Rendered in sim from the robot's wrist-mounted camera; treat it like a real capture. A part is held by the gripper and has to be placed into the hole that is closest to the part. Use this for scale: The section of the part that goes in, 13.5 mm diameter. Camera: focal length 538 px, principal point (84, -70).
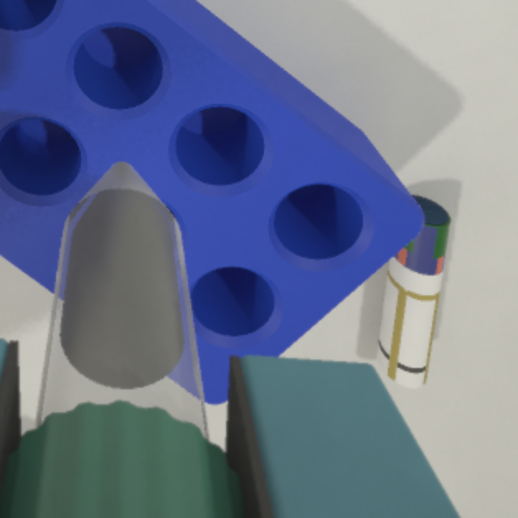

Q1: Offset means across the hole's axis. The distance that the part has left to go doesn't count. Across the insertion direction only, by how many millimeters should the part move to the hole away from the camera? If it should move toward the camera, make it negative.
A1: -0.9 mm
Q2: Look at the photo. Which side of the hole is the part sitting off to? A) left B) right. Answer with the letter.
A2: B
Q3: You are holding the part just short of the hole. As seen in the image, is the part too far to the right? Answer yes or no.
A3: Yes
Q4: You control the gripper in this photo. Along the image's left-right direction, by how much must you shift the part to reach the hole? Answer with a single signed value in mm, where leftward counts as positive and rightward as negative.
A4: +1.1 mm
